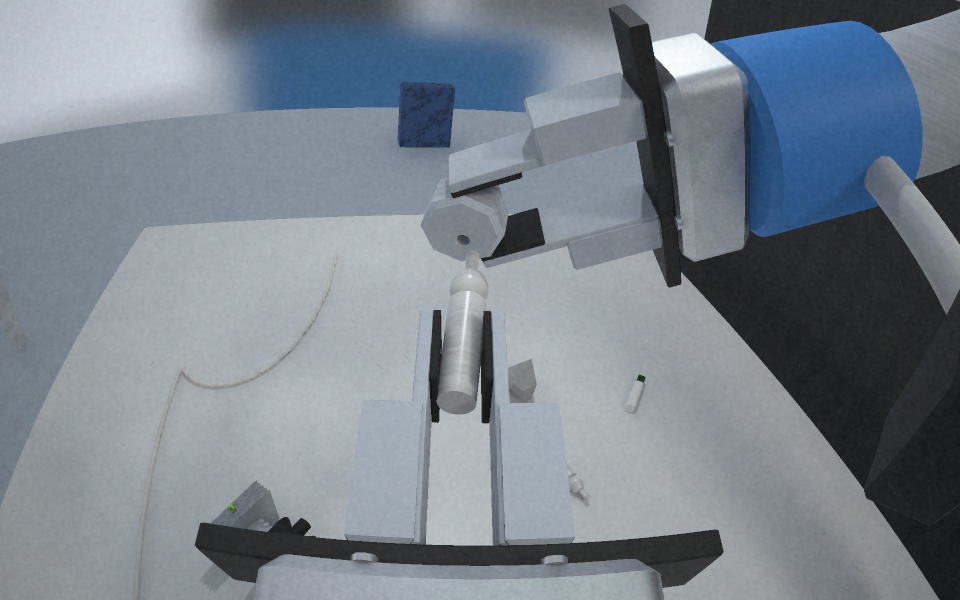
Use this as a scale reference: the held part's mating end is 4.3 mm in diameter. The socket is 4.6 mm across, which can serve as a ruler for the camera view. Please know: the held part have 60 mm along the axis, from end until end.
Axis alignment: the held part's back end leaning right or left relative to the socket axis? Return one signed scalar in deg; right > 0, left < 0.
4
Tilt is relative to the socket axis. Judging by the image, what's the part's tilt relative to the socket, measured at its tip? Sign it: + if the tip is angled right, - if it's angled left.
-4°
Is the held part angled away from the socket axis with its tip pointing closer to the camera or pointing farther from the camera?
Farther
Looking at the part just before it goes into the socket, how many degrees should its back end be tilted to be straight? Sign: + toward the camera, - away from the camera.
-4°
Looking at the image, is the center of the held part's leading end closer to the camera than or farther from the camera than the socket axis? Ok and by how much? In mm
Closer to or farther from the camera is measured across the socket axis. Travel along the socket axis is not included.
0.3 mm farther
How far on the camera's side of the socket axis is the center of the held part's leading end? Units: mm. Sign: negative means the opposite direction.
-0.3
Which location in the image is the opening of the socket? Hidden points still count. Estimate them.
(462, 240)
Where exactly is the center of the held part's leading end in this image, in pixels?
(472, 255)
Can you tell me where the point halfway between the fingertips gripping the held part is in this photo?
(461, 334)
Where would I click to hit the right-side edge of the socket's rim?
(469, 242)
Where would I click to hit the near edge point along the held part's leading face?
(474, 250)
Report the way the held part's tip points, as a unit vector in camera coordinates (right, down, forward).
[0.06, -0.67, 0.74]
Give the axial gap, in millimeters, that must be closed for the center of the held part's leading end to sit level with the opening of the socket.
5.7 mm
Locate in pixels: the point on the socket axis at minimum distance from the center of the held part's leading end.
(459, 251)
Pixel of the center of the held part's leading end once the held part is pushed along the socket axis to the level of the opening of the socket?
(475, 244)
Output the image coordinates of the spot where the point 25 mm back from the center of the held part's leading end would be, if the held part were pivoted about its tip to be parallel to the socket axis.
(459, 310)
